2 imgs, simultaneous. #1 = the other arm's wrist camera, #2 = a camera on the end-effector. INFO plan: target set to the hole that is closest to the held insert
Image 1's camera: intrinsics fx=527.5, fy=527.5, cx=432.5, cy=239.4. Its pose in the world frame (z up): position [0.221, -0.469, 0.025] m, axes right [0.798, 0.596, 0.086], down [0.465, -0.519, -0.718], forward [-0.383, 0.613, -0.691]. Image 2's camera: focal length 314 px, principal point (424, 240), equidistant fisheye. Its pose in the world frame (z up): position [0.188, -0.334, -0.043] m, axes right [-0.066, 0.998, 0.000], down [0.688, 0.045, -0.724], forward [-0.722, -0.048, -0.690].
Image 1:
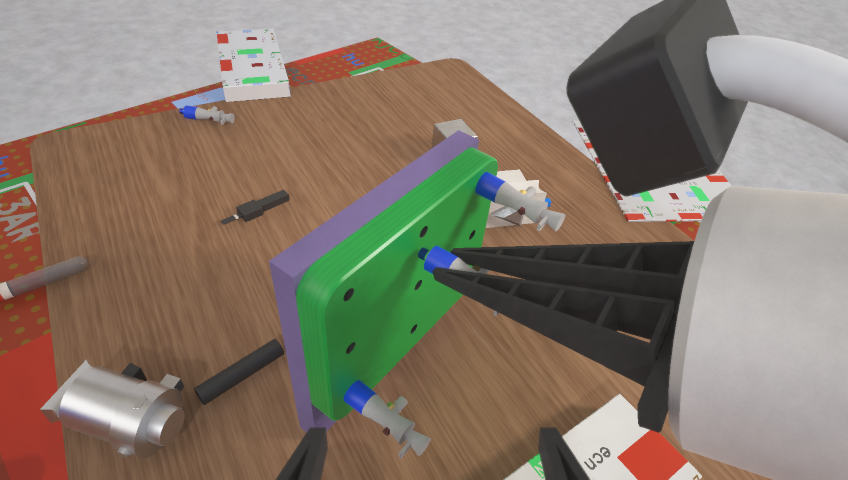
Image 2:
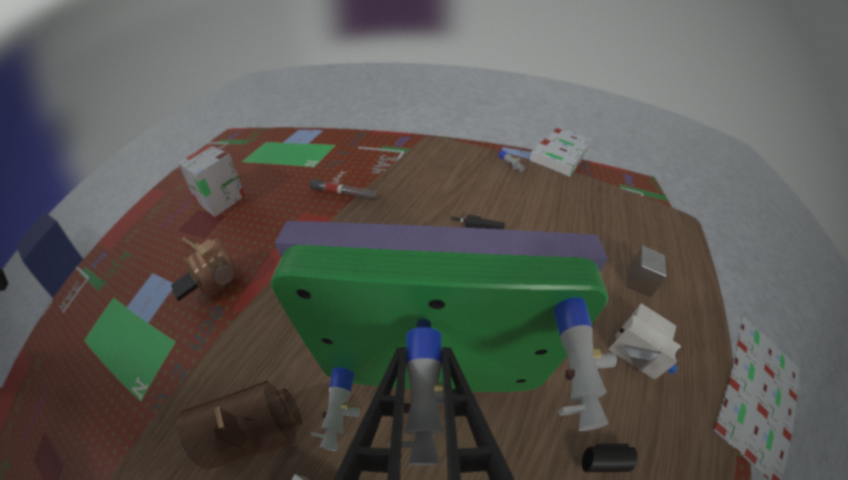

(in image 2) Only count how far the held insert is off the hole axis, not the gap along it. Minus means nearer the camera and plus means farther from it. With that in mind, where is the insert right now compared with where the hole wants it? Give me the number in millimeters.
+8 mm
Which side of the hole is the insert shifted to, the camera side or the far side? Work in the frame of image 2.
The far side, 8 mm.
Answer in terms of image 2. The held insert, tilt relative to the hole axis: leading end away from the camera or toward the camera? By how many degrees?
0 degrees
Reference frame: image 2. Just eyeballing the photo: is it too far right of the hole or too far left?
It's too far left.
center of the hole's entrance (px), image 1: (423, 231)
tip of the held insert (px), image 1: (420, 252)
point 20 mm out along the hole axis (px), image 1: (462, 254)
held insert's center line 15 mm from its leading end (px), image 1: (450, 268)
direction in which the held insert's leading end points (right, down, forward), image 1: [-0.84, -0.43, 0.34]
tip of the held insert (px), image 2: (424, 322)
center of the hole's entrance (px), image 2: (436, 304)
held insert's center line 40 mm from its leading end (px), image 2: (424, 440)
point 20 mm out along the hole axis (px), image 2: (433, 361)
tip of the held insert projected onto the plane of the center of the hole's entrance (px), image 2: (424, 316)
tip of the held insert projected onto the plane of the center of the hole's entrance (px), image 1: (416, 249)
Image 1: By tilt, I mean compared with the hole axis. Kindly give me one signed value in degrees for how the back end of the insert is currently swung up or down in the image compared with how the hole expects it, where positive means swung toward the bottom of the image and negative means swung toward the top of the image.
-3°
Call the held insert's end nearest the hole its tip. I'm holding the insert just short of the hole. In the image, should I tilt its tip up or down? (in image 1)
Up
